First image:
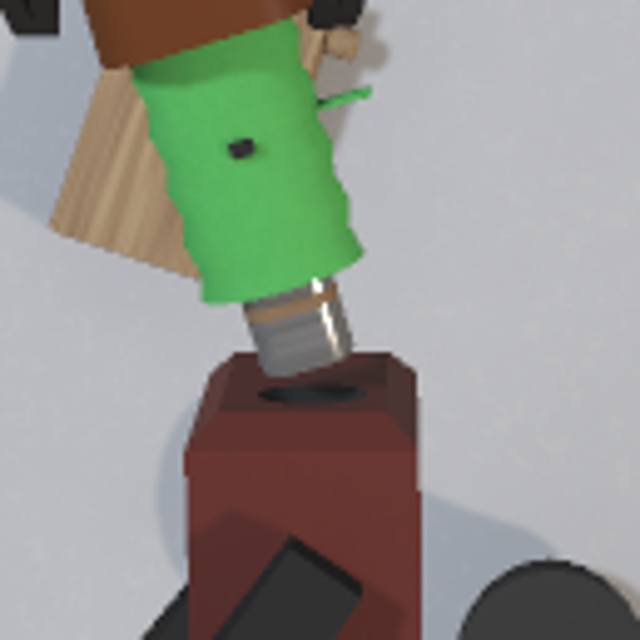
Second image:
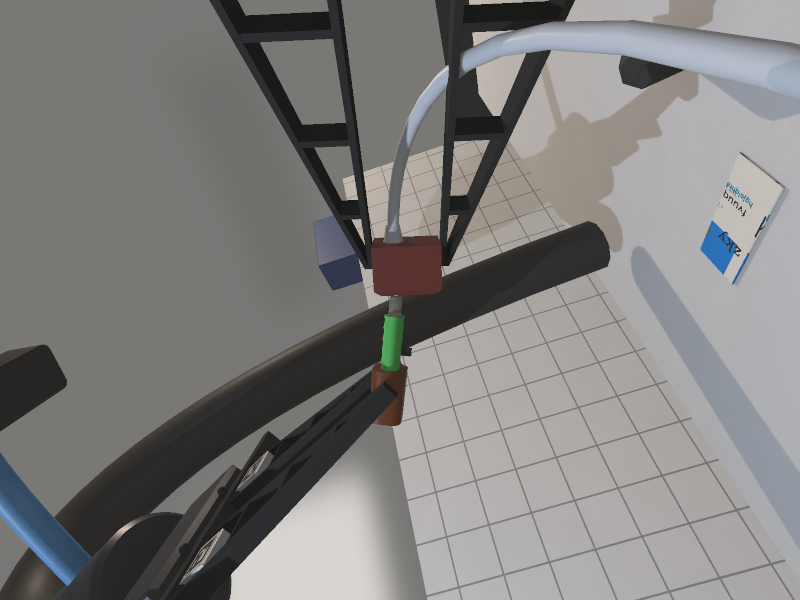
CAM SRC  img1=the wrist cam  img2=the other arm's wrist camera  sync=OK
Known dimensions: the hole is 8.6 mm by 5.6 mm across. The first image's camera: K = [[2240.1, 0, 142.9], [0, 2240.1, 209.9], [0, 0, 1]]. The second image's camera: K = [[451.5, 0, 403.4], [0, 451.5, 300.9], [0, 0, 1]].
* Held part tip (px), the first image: (309, 360)

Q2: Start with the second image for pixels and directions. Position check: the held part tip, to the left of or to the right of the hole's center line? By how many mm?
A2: 0.0 mm
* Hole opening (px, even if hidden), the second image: (395, 289)
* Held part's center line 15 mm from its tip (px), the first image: (254, 184)
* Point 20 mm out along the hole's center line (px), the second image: (398, 337)
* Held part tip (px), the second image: (396, 296)
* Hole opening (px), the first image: (312, 394)

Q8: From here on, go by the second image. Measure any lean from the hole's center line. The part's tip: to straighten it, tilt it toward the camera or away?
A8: Toward, by 15°.
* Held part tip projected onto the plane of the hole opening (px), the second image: (395, 289)
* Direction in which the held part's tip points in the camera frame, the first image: [0.30, 0.92, 0.26]

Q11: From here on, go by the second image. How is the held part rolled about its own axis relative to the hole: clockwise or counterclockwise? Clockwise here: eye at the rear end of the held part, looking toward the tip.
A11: Counterclockwise
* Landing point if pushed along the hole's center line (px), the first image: (309, 394)
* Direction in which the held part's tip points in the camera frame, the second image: [0.08, -0.99, -0.08]
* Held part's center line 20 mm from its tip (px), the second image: (392, 347)

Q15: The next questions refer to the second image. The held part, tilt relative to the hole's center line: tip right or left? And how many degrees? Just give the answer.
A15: 8 degrees right
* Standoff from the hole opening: 2.7 mm
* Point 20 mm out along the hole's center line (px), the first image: (307, 143)
